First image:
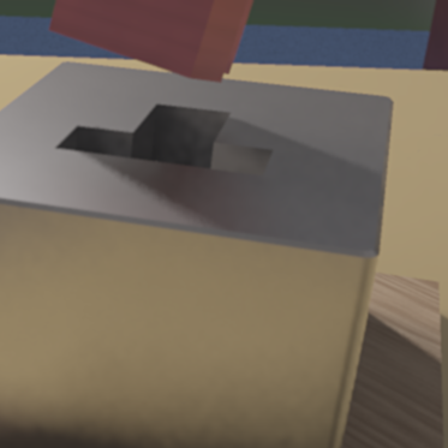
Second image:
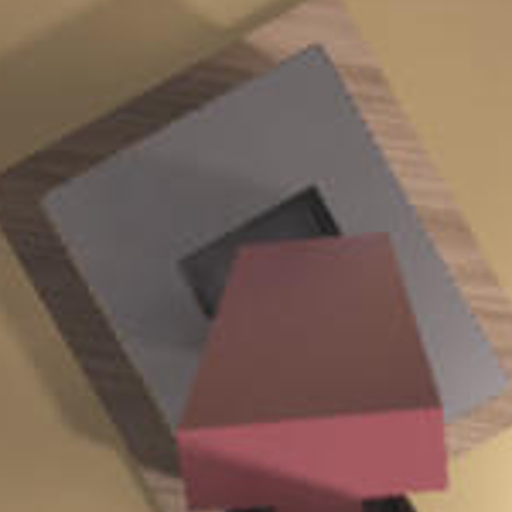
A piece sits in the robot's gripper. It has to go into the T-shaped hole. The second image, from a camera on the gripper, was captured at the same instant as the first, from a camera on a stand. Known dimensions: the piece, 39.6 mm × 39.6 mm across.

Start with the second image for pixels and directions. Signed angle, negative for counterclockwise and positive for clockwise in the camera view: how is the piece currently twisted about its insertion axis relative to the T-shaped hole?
23.6°
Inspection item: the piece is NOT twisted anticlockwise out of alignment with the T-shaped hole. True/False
True
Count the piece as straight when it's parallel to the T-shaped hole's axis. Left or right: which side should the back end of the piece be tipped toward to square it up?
Right
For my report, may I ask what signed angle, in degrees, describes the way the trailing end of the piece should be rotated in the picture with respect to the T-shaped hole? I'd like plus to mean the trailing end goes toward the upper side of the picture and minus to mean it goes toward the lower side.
+14.0°
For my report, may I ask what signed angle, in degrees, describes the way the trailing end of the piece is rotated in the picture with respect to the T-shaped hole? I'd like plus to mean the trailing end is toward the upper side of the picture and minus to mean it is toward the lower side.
-14.0°
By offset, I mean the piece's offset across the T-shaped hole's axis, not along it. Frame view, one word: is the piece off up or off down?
down
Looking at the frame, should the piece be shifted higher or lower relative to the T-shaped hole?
Higher
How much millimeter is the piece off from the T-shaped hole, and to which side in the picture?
9.5 mm to the right
